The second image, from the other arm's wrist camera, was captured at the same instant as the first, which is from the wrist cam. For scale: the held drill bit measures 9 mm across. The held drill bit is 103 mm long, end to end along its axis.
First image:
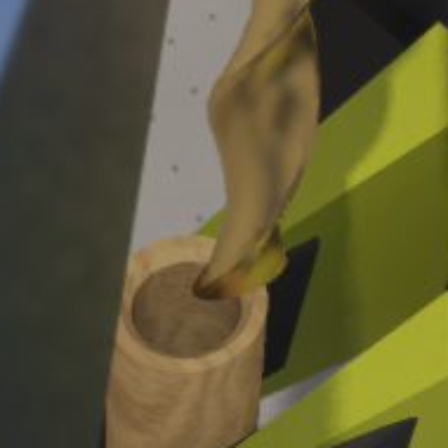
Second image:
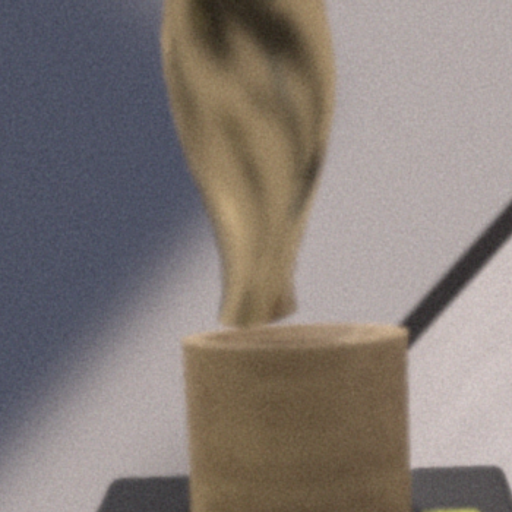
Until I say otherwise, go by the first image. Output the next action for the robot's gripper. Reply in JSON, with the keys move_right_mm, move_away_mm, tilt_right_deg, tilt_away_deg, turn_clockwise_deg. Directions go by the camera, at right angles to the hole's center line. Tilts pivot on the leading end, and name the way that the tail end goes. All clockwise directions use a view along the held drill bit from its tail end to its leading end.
{"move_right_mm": -4.3, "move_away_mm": -1.3, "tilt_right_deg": -3, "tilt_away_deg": -4, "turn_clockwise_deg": 0}
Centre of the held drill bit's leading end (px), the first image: (239, 274)
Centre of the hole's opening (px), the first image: (187, 300)
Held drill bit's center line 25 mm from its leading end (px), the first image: (272, 45)
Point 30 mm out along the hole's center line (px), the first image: (196, 41)
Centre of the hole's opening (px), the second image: (294, 334)
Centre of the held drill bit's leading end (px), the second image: (259, 312)
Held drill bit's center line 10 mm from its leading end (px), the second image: (252, 126)
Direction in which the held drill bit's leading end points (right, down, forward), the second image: [0.01, 0.97, 0.25]
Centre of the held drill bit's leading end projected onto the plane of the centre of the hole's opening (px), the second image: (260, 343)
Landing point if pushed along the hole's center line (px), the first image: (239, 287)
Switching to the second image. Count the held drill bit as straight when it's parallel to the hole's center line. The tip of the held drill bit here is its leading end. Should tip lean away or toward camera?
toward
